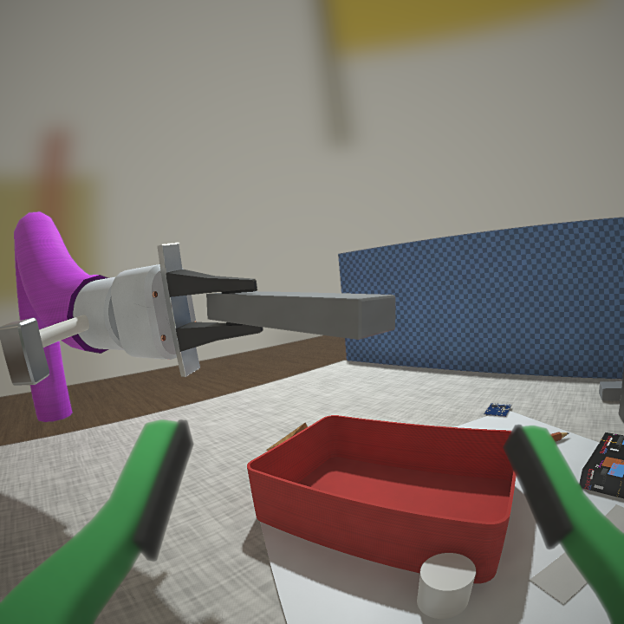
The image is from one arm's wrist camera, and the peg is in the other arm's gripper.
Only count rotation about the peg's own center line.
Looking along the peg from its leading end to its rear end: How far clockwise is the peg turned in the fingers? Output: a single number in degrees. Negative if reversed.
8
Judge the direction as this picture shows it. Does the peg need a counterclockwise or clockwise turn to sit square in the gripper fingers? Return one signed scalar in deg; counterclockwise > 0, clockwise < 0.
8
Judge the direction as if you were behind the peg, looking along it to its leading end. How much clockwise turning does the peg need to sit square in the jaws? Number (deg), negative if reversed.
8
